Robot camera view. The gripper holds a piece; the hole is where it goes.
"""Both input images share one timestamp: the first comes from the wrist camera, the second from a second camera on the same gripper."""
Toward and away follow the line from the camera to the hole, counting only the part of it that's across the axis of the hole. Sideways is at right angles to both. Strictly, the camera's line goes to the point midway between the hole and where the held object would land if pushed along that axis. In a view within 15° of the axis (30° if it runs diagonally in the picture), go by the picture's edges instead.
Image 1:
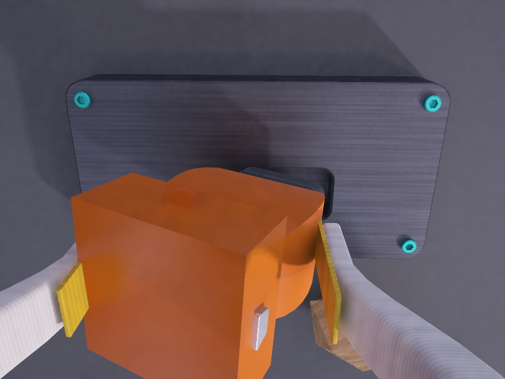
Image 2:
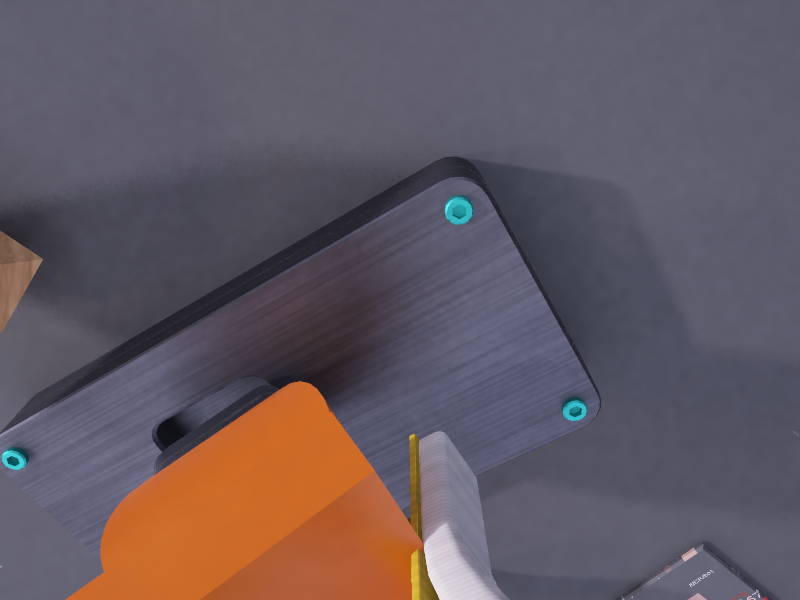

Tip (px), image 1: [281, 198]
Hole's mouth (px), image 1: [288, 194]
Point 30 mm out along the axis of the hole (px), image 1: [294, 243]
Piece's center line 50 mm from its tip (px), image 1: [182, 284]
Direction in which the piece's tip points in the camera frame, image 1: [0.45, -0.31, 0.84]
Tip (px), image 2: [234, 449]
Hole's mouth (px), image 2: [228, 433]
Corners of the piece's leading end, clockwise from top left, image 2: [150, 459], [268, 378], [311, 440], [200, 519]
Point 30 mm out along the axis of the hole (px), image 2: [181, 555]
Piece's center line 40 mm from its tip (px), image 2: [277, 580]
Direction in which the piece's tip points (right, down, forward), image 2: [-0.37, -0.21, 0.90]
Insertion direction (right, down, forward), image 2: [0.00, -0.42, 0.91]
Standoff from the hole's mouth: 5.3 mm
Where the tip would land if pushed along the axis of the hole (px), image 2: [240, 431]
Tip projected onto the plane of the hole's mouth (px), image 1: [281, 191]
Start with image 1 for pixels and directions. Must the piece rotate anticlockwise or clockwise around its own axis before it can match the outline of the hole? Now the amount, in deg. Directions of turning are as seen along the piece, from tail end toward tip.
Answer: Anticlockwise, 4°
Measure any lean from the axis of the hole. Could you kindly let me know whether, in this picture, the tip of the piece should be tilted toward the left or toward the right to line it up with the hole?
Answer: The tip should be tilted toward the left.
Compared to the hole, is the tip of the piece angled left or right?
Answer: Right.
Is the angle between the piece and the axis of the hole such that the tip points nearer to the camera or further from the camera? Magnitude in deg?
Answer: Further, 5°
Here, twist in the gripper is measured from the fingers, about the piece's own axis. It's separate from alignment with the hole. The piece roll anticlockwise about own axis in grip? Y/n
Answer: No
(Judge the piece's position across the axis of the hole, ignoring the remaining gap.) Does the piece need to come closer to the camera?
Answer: No.
